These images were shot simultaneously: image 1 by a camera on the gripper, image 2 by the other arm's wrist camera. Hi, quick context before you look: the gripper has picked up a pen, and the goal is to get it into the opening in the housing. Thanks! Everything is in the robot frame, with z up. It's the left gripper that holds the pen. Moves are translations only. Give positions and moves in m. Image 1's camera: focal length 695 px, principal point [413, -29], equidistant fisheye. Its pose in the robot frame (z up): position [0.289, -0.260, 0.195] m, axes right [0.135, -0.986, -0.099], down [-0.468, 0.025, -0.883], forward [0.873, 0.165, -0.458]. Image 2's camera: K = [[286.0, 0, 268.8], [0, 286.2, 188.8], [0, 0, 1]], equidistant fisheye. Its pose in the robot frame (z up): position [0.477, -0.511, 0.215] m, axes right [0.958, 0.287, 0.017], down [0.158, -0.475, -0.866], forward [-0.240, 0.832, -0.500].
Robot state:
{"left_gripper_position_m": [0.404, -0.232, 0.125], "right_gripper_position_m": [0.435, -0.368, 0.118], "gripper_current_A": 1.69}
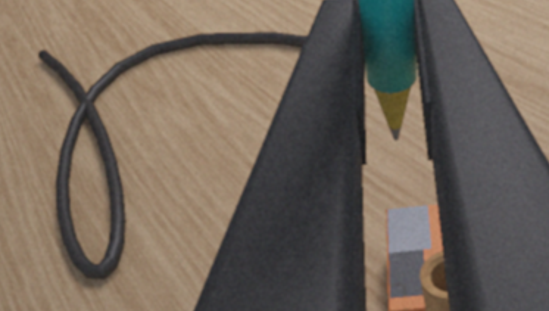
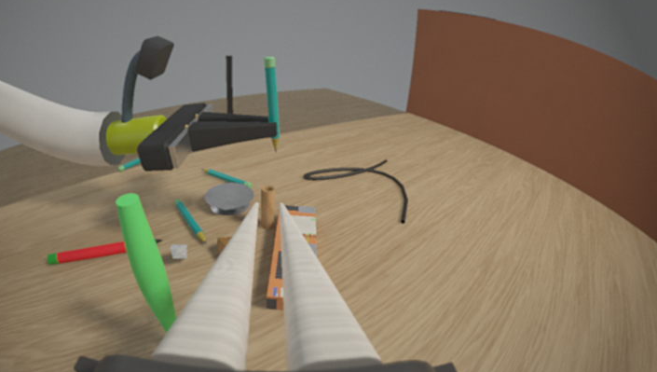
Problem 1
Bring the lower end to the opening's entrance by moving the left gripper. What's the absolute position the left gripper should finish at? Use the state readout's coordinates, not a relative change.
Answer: [0.399, -0.242, 0.084]
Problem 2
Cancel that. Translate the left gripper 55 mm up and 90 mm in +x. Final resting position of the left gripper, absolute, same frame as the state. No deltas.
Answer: [0.494, -0.232, 0.180]
